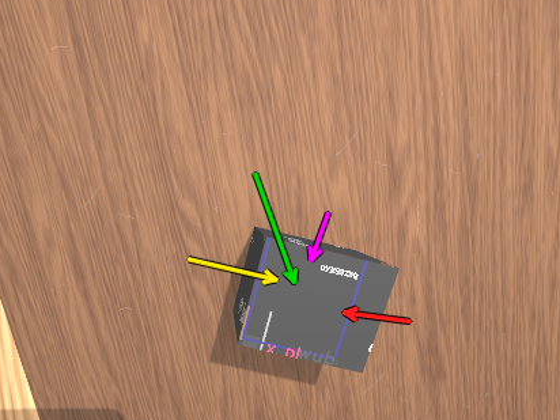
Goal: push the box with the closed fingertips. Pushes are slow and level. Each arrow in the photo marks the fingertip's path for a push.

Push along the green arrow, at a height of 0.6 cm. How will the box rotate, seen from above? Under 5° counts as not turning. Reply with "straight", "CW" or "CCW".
CCW
